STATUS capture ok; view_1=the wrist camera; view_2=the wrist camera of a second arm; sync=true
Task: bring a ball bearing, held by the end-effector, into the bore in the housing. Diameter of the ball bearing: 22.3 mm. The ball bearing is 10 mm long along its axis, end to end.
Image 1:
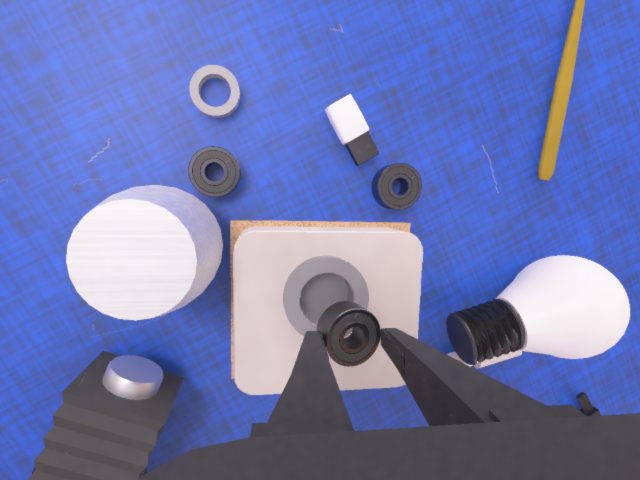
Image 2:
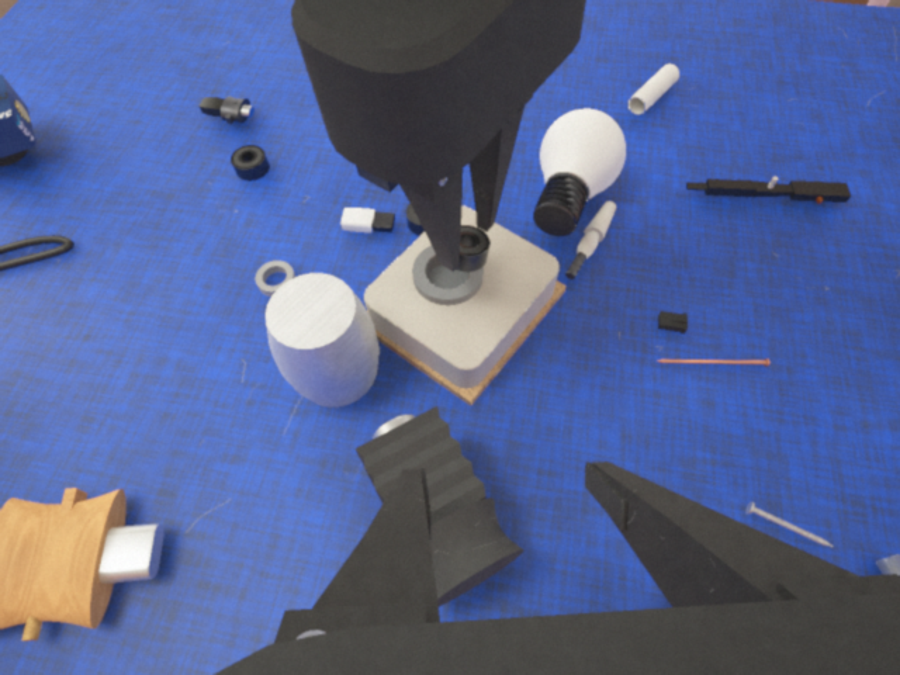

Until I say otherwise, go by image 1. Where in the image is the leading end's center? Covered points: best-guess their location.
(342, 328)
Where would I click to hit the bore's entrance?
(327, 300)
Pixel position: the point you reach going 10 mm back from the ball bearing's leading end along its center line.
(354, 337)
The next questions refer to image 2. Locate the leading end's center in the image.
(464, 255)
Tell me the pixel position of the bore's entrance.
(447, 269)
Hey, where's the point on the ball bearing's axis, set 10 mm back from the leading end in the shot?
(467, 240)
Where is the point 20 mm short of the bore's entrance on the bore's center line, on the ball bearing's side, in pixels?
(446, 244)
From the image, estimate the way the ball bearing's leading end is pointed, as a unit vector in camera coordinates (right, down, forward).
[-0.11, 0.61, 0.78]
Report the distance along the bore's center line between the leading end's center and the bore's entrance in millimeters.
13.3 mm
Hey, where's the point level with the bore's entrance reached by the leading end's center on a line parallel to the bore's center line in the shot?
(464, 272)
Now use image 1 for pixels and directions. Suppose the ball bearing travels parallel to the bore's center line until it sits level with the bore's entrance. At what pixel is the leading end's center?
(335, 317)
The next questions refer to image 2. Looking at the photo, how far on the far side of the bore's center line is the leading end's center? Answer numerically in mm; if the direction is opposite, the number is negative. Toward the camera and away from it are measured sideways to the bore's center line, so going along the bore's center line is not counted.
-1.7
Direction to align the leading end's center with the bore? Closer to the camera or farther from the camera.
Farther
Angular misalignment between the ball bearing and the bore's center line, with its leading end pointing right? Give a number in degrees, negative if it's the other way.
-7
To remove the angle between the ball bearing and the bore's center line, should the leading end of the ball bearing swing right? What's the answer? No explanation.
Yes
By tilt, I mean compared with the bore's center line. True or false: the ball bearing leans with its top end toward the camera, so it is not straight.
False
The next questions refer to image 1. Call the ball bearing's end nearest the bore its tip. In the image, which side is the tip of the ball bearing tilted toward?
Left
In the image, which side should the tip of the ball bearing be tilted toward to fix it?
Right
